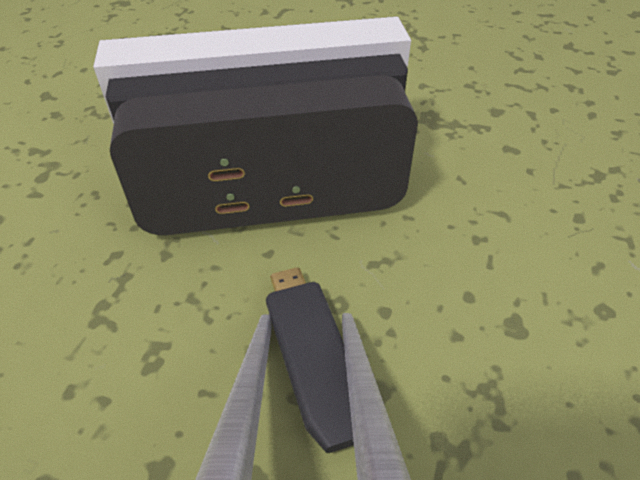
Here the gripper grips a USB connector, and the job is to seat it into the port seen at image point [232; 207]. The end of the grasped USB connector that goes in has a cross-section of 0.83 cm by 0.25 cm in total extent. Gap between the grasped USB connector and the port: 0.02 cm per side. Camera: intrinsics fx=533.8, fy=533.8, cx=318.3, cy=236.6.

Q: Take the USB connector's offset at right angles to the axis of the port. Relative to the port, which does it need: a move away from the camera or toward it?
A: toward
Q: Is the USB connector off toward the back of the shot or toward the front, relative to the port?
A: Toward the back
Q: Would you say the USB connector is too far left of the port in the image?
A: No
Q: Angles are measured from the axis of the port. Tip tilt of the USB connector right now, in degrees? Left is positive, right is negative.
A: +9.0°
